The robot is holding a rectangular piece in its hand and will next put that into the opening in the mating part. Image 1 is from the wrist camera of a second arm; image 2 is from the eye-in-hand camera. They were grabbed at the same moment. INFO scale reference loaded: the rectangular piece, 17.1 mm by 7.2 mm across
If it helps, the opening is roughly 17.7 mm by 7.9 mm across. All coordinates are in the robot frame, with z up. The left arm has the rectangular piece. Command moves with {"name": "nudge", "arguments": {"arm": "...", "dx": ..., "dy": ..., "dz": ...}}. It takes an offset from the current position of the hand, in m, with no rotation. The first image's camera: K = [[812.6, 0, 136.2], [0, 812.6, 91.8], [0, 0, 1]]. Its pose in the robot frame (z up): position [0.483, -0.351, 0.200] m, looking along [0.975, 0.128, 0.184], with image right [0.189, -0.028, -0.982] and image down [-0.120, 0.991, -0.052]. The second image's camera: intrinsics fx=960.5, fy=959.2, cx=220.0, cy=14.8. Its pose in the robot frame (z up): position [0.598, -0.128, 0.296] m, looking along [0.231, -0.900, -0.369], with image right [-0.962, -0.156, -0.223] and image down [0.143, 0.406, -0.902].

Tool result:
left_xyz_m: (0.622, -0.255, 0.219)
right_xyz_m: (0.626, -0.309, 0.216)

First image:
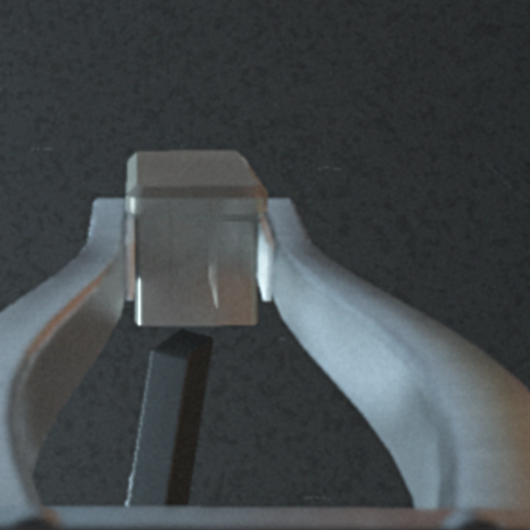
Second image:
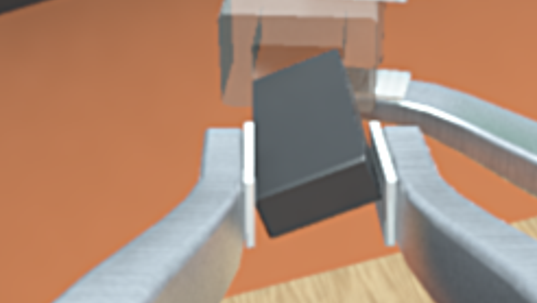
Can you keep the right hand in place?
{"name": "nudge", "arguments": {"arm": "right", "dx": 0.000, "dy": 0.000, "dz": 0.000}}
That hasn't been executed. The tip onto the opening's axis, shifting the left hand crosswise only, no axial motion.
{"name": "nudge", "arguments": {"arm": "left", "dx": 0.002, "dy": 0.000, "dz": -0.001}}
